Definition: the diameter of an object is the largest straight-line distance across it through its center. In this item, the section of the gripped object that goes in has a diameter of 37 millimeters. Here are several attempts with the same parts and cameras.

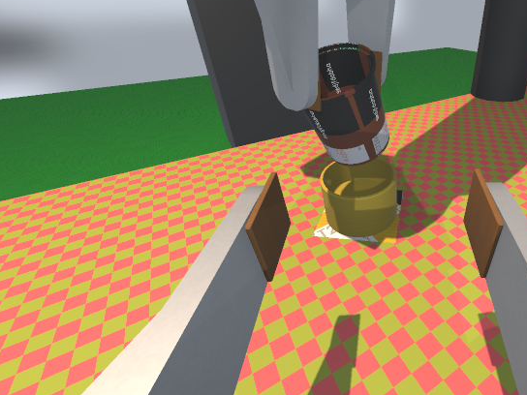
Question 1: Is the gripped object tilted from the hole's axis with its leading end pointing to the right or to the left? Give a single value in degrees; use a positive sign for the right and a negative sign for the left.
13
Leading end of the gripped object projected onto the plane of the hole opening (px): [360, 173]

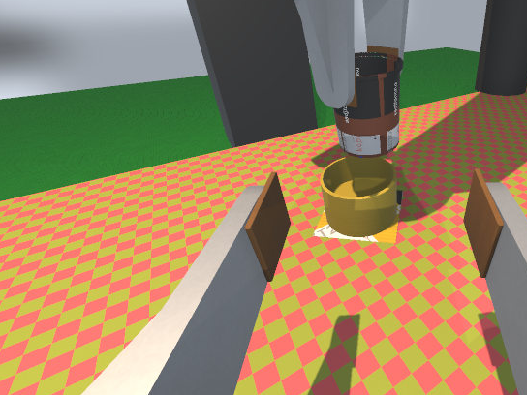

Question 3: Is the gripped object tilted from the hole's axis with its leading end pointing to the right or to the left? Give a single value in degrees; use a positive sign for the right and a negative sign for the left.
1
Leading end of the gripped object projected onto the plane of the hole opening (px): [370, 162]

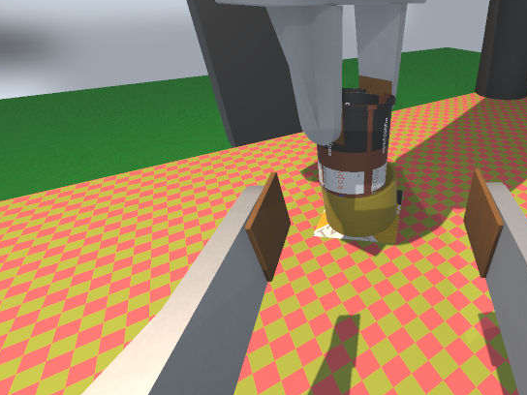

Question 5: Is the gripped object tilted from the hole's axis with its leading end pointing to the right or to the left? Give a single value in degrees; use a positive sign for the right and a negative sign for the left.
-5
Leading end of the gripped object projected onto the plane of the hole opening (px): [353, 187]

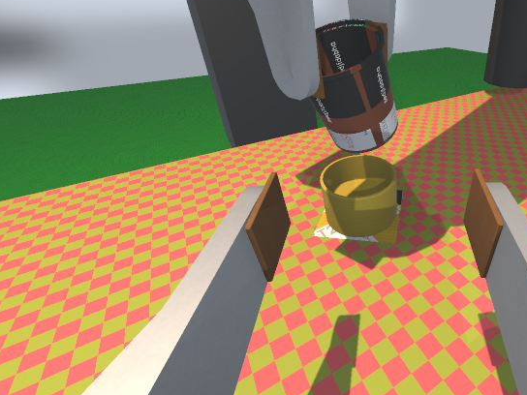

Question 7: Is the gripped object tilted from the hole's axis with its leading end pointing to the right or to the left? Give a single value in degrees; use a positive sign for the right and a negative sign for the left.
13
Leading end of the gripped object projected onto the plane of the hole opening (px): [367, 177]

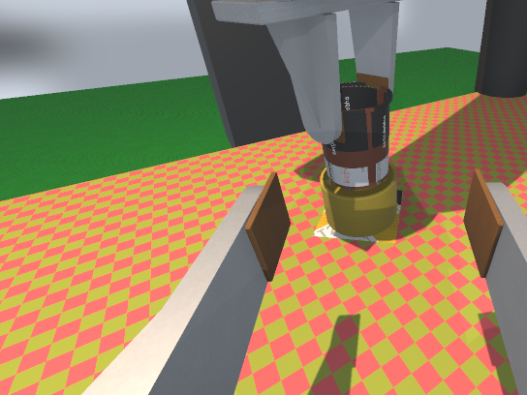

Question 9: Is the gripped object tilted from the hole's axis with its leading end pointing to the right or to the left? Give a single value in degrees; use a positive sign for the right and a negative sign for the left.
0
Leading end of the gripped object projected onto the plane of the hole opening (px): [358, 174]

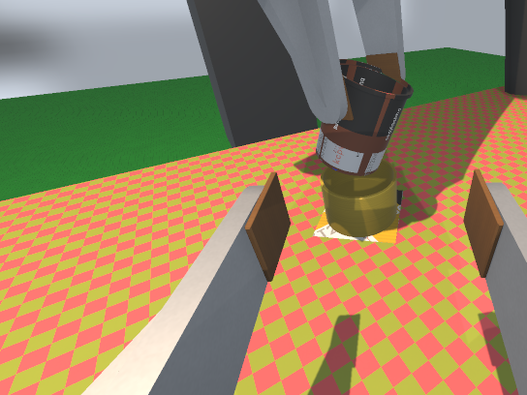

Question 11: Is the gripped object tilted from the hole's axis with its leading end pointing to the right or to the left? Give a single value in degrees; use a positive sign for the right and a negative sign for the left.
-20
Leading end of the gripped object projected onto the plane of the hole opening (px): [350, 178]

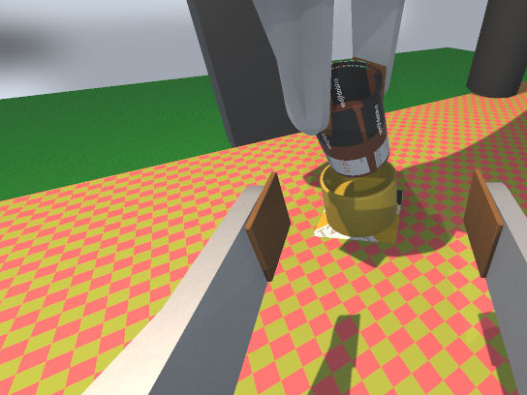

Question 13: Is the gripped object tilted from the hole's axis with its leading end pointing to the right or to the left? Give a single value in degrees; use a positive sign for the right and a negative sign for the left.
9
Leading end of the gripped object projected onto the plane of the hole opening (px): [360, 172]
